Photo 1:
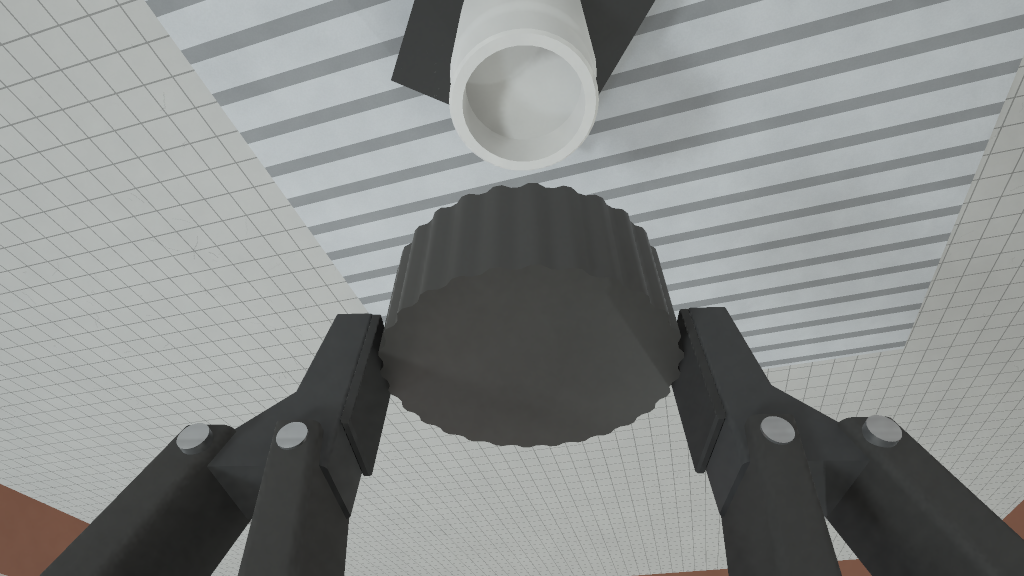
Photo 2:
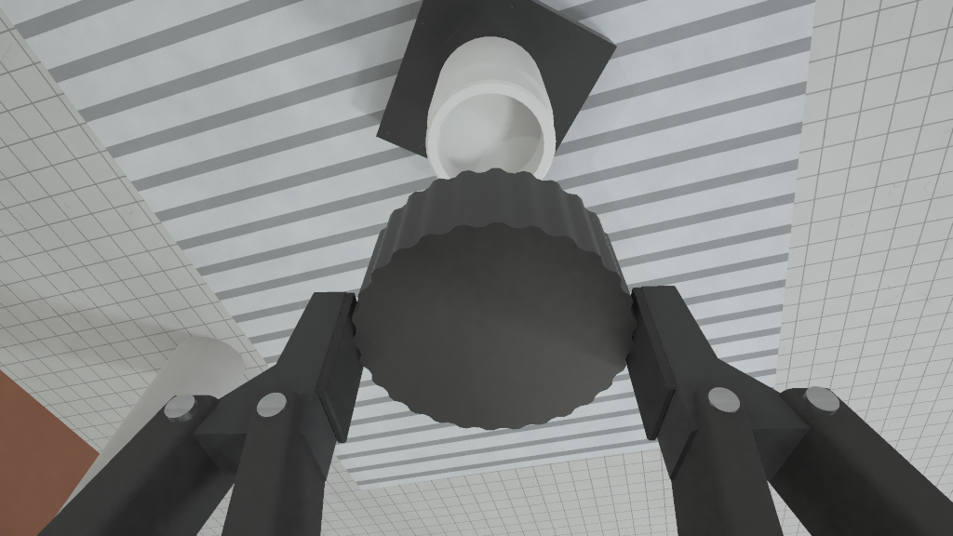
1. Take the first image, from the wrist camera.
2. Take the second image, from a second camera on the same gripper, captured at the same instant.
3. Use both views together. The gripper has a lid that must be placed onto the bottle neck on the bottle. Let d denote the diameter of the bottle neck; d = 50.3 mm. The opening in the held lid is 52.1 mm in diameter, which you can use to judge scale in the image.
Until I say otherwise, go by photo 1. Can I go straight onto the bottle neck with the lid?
Yes. It's lined up and straight, so slide it straight on.
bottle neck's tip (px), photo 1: (523, 108)
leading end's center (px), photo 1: (528, 292)
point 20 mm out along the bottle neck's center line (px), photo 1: (524, 139)
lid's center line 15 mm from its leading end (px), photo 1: (529, 345)
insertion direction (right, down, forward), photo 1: [0.00, -0.72, 0.70]
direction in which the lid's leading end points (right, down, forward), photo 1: [0.00, -0.71, 0.70]
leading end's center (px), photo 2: (492, 279)
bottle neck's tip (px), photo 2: (490, 147)
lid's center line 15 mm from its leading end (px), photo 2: (492, 320)
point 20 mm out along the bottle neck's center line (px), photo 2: (490, 169)
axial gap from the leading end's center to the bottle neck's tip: 0.085 m
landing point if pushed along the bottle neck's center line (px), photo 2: (490, 146)
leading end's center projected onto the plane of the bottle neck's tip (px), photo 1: (523, 109)
